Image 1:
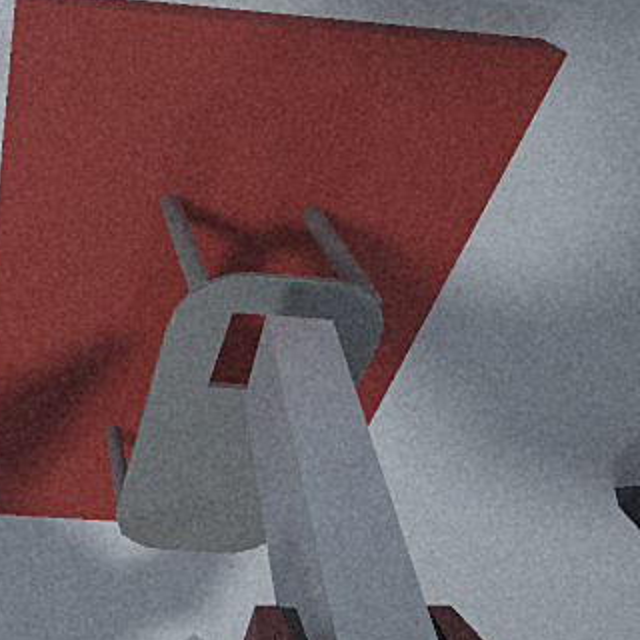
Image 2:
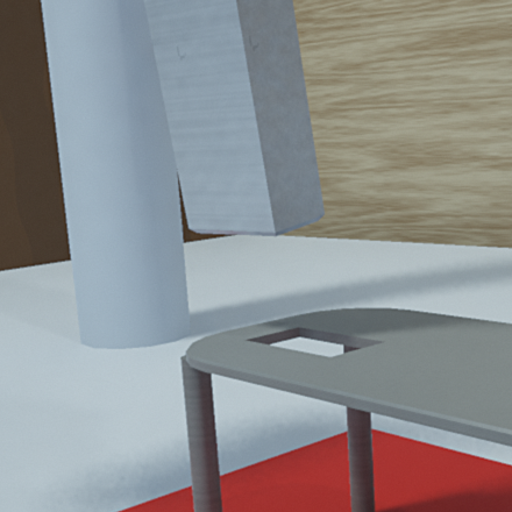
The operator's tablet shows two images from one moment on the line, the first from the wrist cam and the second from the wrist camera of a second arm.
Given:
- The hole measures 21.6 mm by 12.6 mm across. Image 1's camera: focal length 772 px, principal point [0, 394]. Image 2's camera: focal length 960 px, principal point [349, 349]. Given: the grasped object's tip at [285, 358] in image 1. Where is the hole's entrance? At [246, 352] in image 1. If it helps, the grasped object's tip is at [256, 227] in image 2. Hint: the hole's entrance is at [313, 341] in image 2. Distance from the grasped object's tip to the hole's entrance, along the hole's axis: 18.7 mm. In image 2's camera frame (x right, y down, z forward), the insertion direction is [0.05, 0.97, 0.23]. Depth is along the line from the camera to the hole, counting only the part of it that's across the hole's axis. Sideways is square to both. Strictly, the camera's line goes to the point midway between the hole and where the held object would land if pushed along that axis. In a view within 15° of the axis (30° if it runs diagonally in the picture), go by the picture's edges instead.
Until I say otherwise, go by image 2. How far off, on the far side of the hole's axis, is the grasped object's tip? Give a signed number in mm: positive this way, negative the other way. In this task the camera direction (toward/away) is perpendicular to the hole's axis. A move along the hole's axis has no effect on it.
9.6
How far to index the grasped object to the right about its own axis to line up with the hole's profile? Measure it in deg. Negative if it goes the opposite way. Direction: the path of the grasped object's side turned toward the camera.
-5
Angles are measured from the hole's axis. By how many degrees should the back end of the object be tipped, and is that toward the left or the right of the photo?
6°, toward the right.
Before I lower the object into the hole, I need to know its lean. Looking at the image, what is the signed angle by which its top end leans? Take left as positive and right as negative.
6°
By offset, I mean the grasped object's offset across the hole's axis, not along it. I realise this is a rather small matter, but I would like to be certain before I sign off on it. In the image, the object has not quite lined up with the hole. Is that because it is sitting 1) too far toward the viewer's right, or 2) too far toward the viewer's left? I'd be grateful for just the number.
2
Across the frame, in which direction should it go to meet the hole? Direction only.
right
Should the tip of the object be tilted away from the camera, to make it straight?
No
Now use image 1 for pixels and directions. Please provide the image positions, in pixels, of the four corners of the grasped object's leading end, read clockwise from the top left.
[270, 316], [325, 320], [300, 397], [249, 392]
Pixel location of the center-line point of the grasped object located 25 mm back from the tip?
[305, 442]
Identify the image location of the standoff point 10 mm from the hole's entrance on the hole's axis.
[257, 380]
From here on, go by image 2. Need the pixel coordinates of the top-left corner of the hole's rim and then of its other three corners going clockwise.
[244, 340], [298, 327], [385, 341], [330, 356]
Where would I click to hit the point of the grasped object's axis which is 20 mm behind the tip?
[236, 110]
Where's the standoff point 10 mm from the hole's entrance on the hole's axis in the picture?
[310, 282]
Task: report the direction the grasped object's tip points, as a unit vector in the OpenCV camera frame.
[0.14, 0.94, 0.32]
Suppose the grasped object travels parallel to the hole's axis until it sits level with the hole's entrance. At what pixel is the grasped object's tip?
[264, 332]
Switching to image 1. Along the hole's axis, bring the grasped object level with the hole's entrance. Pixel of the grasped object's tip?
[262, 306]
